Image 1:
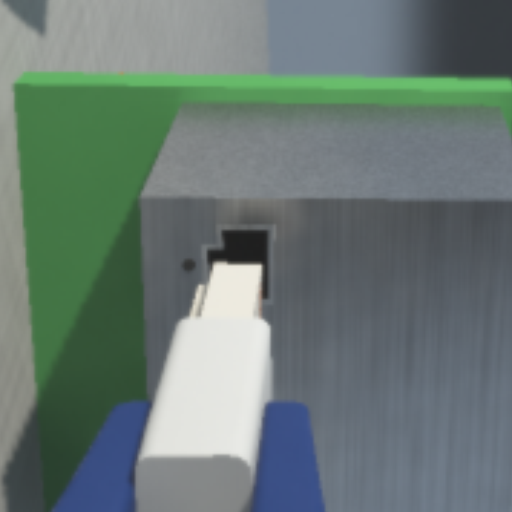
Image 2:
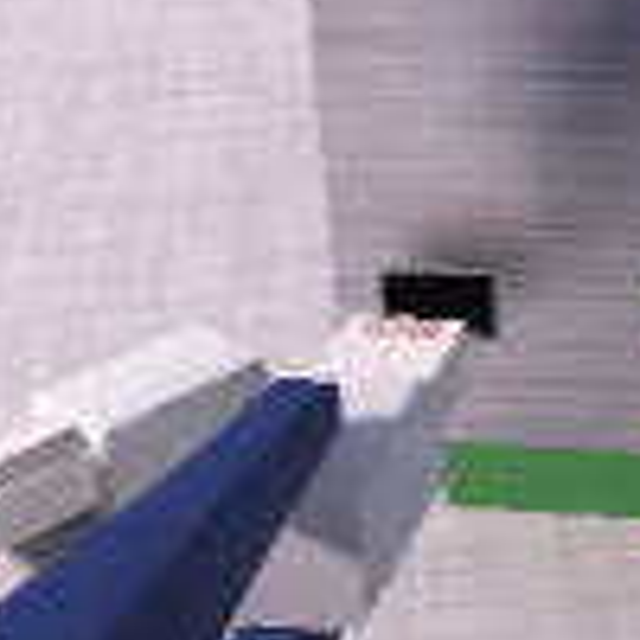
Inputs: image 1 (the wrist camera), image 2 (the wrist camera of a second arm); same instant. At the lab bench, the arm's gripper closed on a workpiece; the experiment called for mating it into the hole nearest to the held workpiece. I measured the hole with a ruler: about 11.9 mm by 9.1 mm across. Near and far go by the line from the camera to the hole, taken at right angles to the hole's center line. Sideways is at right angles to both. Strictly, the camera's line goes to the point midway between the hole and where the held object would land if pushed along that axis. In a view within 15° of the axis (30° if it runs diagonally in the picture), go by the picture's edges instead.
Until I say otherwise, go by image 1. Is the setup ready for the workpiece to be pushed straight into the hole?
Yes. It's lined up and straight, so guide it straight in.
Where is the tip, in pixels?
(238, 299)
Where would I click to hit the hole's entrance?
(245, 264)
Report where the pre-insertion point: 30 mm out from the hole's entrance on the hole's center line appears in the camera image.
(217, 403)
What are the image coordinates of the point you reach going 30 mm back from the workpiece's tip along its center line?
(206, 459)
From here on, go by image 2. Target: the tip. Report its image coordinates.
(411, 347)
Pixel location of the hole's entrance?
(438, 304)
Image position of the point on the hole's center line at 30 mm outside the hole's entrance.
(338, 462)
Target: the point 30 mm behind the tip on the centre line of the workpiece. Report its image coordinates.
(308, 515)
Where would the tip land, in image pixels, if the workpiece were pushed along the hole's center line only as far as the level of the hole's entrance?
(438, 304)
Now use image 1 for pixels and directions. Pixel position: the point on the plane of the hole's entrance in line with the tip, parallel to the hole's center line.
(245, 264)
